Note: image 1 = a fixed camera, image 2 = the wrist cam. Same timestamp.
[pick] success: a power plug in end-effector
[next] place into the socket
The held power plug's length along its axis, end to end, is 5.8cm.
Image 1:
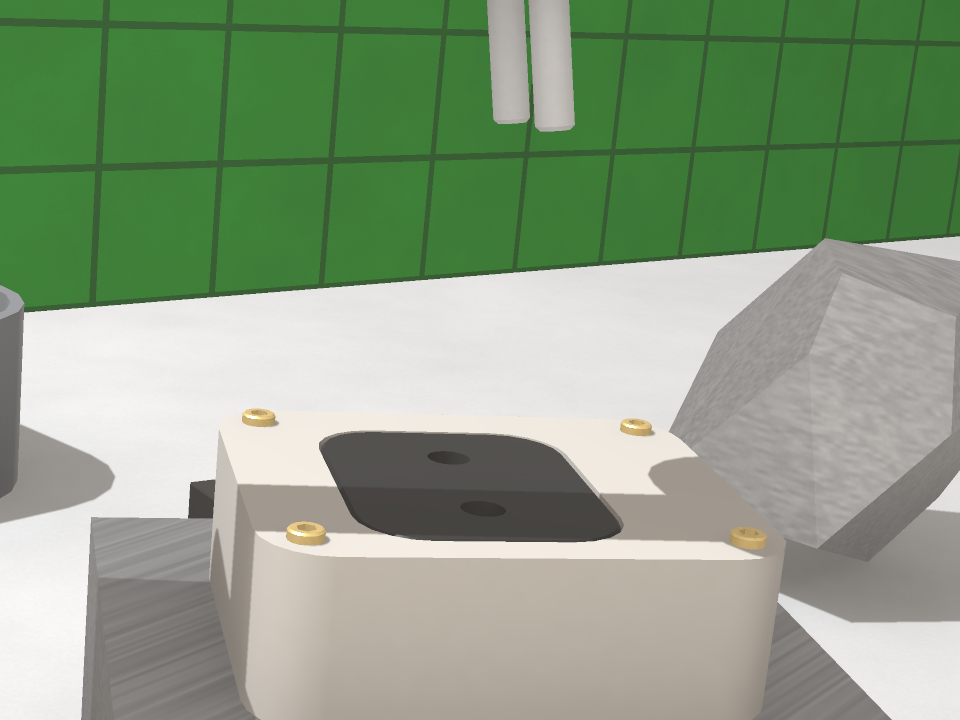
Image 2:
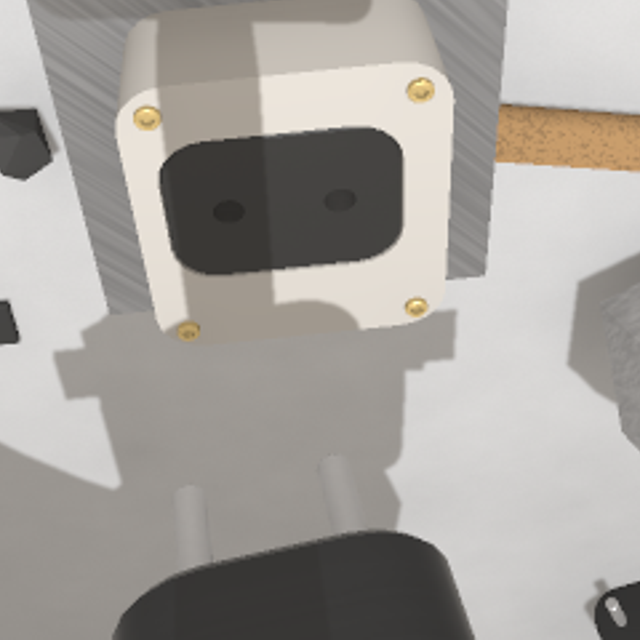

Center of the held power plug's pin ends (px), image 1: (532, 126)
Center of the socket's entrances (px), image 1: (465, 482)
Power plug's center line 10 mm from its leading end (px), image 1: (528, 37)
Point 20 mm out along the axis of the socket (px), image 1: (481, 325)
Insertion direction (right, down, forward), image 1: [-0.10, 0.96, 0.25]
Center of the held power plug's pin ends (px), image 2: (260, 478)
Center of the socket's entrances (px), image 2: (284, 206)
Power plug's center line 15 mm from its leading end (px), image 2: (281, 593)
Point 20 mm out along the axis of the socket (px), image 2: (295, 302)
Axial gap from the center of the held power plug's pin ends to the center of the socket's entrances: 45.3 mm
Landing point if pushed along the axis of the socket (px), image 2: (244, 218)
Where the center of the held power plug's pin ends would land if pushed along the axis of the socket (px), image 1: (493, 501)

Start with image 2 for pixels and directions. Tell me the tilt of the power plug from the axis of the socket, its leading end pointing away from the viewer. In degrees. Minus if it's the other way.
7.6

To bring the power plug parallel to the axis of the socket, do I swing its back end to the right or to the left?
Left

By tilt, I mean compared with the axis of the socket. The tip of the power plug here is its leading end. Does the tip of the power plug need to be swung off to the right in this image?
Yes.

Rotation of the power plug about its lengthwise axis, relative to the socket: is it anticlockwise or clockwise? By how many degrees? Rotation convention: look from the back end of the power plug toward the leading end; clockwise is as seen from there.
0.0°

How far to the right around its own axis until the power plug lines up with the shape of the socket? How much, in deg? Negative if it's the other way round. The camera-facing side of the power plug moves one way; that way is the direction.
0.0

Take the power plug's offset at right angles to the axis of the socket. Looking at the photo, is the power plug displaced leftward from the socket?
Yes

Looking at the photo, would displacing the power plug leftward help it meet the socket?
No

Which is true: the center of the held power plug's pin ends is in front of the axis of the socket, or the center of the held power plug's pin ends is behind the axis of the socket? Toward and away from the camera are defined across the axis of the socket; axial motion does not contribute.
Behind

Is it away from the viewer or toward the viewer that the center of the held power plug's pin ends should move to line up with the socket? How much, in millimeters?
Toward, 2.0 mm
